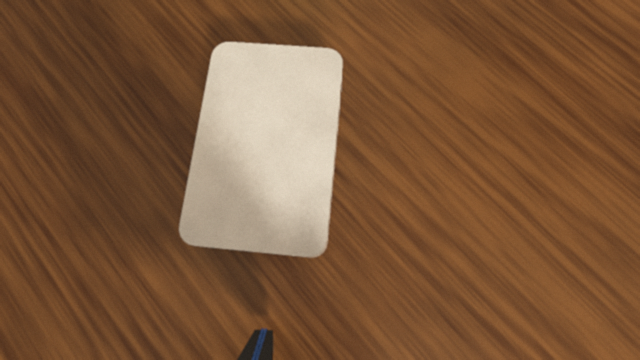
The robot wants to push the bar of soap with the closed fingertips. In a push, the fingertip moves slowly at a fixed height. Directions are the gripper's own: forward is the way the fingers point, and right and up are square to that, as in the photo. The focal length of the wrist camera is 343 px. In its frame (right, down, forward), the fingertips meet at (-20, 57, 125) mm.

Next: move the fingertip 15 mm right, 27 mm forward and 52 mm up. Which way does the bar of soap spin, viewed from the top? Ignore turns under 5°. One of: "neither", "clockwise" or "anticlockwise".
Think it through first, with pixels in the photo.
The push goes from (264, 336) to (311, 180).
In the photo, it goes mostly up.
The center of mass is at (270, 150).
The push's line passes right of the center of mass.
Pushing up, right of the center of mass, turns it counterclockwise.
Answer: anticlockwise
